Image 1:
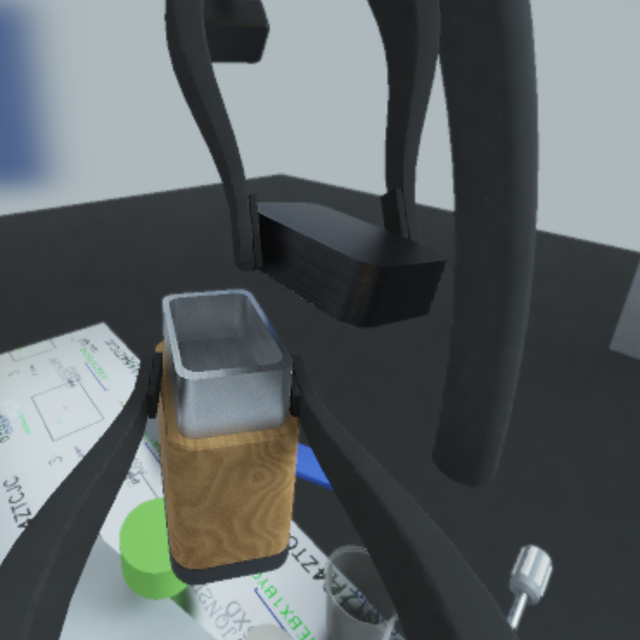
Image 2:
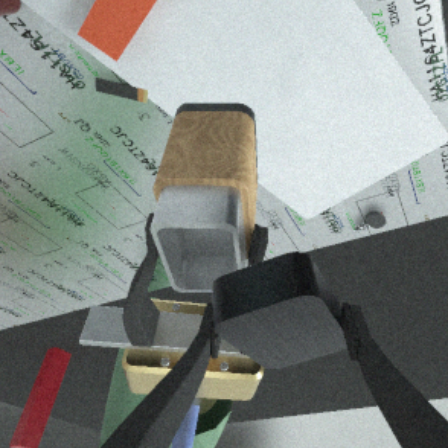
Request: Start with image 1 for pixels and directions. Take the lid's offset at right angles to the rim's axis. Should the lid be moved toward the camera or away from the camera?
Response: toward the camera

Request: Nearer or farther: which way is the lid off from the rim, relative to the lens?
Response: Farther

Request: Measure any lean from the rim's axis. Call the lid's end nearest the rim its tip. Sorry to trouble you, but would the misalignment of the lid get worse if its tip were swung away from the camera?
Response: No

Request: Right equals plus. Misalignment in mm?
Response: 30.1 mm

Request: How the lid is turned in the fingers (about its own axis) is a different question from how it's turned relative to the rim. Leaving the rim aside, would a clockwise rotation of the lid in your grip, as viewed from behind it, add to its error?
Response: No

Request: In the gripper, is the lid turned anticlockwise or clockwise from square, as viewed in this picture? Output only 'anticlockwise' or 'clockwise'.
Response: anticlockwise

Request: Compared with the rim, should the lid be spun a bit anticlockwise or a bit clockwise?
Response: clockwise

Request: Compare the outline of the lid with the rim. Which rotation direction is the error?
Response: Counterclockwise

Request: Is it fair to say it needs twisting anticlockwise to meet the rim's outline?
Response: No

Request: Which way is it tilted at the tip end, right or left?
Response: left
